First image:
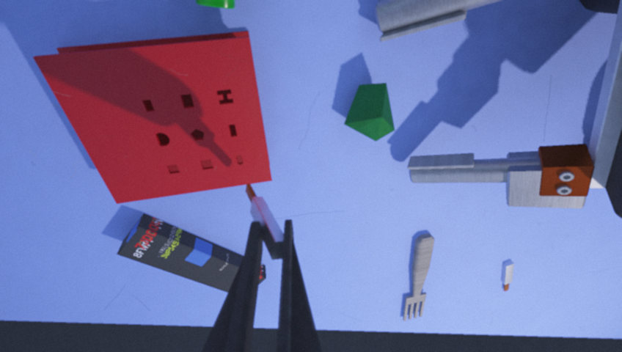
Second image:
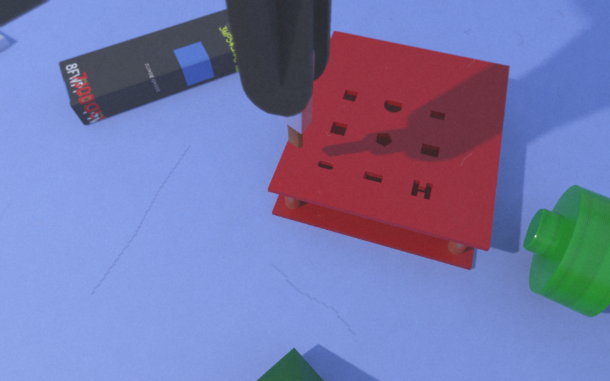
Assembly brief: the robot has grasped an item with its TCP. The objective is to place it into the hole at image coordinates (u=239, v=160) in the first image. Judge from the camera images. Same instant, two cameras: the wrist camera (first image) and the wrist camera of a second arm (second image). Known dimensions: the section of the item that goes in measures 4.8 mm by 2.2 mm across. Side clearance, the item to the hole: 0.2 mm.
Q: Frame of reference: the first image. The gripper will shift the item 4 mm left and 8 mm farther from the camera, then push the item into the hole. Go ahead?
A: No. That move goes the wrong way. Swing the item's rear end 12° left and 8° farther from the camera, pivoting on its tip. Turn it 19° counterclockwise, as seen from its rear end. Move the item 4 mm left and 8 mm closer to the camera. Then guide it straight in.

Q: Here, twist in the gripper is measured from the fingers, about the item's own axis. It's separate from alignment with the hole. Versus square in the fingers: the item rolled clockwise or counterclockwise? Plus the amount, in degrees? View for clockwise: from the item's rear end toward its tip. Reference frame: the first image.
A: 17° clockwise

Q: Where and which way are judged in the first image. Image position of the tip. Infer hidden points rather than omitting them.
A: (248, 188)

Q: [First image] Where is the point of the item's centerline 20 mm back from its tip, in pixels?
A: (259, 210)

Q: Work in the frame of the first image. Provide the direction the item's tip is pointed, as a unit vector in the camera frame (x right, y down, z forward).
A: [-0.40, -0.43, 0.81]

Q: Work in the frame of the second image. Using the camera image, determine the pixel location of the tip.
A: (295, 142)

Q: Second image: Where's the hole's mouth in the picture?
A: (325, 164)

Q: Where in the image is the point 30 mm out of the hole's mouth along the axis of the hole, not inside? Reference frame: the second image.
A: (329, 97)

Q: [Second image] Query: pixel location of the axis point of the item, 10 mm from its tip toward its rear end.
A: (295, 128)

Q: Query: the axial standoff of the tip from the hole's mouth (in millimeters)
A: 11

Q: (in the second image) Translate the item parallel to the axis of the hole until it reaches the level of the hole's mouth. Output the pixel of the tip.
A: (296, 163)

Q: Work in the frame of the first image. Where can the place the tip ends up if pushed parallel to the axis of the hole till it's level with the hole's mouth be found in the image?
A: (247, 174)

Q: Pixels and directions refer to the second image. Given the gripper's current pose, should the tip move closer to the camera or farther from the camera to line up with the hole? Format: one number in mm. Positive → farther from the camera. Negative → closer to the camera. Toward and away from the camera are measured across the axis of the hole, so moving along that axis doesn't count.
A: 0
